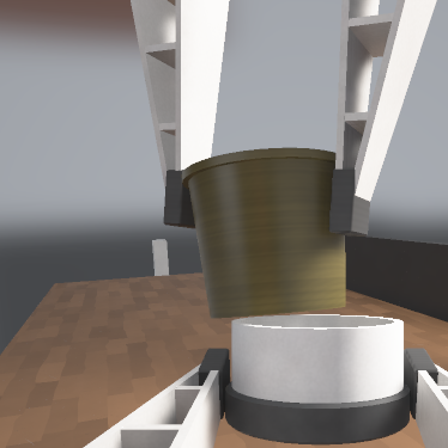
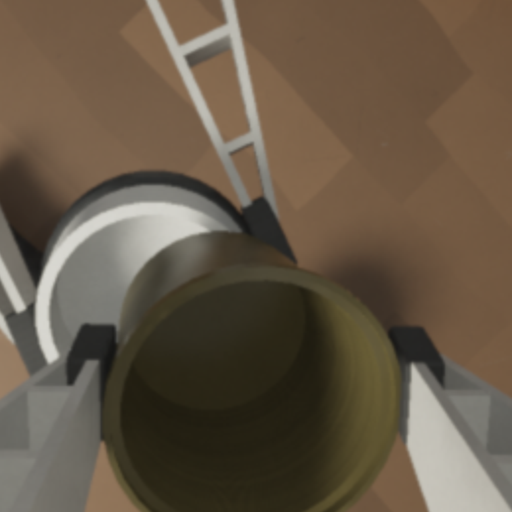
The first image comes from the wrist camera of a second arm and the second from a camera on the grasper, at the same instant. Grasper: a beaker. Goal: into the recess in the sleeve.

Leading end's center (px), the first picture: (278, 312)
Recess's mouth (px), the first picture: (317, 320)
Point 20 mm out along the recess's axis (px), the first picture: (317, 239)
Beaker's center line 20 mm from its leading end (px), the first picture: (271, 234)
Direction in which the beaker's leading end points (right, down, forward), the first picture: [0.09, 1.00, -0.02]
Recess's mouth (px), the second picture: (152, 315)
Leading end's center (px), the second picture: (215, 323)
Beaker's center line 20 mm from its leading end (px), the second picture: (235, 367)
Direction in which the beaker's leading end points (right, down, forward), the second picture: [-0.16, -0.21, 0.96]
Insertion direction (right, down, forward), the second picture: [-0.07, -0.21, 0.97]
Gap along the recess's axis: 2 mm
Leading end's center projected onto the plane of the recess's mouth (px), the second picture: (215, 320)
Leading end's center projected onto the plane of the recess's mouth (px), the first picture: (278, 318)
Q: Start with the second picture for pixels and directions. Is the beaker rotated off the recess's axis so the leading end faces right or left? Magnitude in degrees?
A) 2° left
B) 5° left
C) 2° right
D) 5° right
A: B
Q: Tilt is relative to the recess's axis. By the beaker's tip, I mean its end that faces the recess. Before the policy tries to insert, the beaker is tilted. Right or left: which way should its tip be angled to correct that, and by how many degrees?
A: Right, 5 degrees
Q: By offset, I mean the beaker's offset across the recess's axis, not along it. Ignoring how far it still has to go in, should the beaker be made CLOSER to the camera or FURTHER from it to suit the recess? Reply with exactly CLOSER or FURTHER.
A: CLOSER
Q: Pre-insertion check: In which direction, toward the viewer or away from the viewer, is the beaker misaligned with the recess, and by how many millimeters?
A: Away from the viewer, 2 mm
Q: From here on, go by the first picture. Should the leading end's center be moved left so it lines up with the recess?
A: No
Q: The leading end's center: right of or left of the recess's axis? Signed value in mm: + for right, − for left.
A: -10
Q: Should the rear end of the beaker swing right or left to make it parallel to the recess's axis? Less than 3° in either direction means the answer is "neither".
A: Right
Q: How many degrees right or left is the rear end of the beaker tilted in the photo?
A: 5° left.
